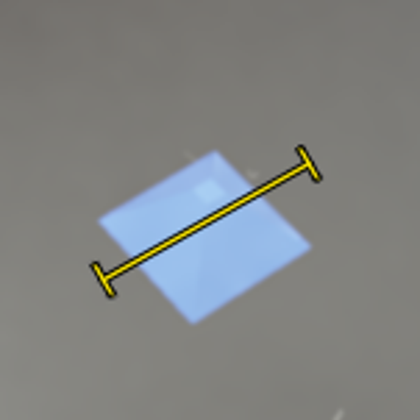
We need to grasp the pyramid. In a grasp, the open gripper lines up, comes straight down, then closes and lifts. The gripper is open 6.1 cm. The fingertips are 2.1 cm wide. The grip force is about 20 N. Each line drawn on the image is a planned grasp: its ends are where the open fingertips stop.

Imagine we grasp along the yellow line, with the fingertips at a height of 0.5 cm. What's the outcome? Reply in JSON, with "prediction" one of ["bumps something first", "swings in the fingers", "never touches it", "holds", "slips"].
{"prediction": "slips"}
